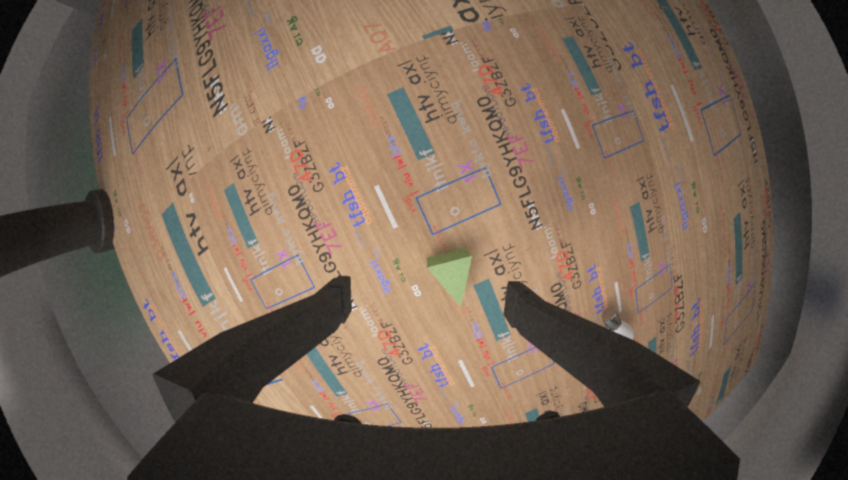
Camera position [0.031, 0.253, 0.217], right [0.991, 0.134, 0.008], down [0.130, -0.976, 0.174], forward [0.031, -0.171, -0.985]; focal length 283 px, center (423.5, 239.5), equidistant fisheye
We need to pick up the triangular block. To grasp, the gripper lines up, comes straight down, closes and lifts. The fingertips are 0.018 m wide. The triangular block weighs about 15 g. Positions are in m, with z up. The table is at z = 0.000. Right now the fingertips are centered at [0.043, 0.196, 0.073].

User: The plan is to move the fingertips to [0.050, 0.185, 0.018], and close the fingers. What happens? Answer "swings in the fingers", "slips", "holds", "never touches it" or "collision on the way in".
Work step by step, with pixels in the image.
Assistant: Open fingertips: [377, 283] and [491, 286]
Their height above the table: 0.018 m
Way in: clear.
The fingers overlap it by 0.011 m from their tips.
Width at the pads: 0.022 m
Once gripped, the pads press on it about 25° from head-on.
Weight: about 15 g
Center of mass: [451, 271], 0.009 m horizontally from the middle of where it's gripped
The pads can hold that.
Answer: holds

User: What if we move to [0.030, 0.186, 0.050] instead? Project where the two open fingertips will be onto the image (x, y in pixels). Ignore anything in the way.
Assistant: [339, 293] and [472, 298]

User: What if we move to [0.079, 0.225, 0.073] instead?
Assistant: [422, 252] and [570, 256]

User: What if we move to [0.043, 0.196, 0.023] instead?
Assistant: [367, 269] and [486, 273]

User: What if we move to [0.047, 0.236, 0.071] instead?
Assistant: [365, 223] and [525, 229]
